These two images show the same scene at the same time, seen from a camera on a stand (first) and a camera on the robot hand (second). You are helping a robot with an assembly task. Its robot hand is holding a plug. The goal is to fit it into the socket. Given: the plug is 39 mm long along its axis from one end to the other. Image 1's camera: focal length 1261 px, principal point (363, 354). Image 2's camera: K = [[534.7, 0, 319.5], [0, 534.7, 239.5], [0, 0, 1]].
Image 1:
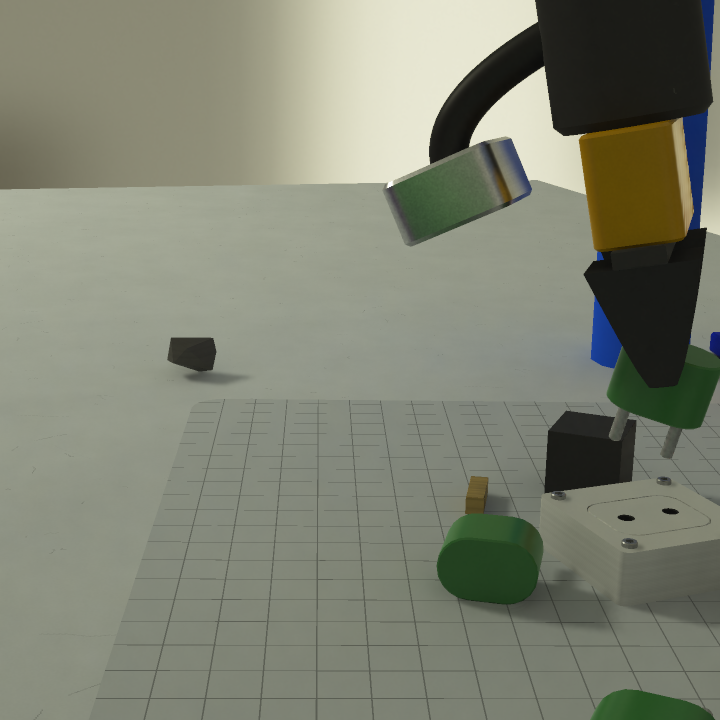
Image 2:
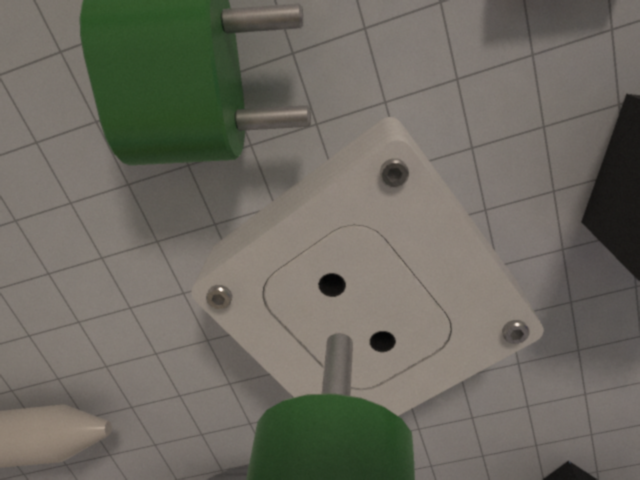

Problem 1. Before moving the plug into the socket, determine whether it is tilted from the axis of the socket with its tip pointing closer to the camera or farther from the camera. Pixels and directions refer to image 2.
closer
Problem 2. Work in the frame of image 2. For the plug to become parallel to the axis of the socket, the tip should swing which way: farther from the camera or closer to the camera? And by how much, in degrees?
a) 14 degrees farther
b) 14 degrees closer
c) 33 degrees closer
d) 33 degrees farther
a
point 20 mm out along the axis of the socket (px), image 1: (652, 462)
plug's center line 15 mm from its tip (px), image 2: (334, 454)
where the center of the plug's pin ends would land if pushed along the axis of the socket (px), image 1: (634, 516)
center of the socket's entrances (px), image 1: (648, 514)
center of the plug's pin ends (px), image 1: (639, 447)
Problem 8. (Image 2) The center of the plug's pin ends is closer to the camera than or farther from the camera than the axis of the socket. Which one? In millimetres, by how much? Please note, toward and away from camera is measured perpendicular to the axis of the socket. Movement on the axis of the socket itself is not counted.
closer, 4.9 mm
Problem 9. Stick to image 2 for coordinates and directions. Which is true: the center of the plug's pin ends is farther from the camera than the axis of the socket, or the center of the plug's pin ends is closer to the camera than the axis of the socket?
closer
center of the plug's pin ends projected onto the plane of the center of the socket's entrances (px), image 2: (340, 295)
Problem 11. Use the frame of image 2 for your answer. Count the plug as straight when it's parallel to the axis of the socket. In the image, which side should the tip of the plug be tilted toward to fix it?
Left
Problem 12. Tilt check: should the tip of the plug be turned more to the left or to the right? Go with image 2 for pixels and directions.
left
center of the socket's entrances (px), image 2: (357, 314)
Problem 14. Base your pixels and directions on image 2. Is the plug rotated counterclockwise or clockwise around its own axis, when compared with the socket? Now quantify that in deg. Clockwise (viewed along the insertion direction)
clockwise, 38 degrees
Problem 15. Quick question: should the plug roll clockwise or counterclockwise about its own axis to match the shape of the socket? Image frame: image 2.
counterclockwise
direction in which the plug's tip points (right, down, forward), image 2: [0.09, -0.64, 0.77]
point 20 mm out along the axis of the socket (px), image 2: (360, 372)
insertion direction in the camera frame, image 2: [0.04, -0.44, 0.90]
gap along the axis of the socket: 26.5 mm
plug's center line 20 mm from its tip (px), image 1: (657, 397)
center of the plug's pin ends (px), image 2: (339, 374)
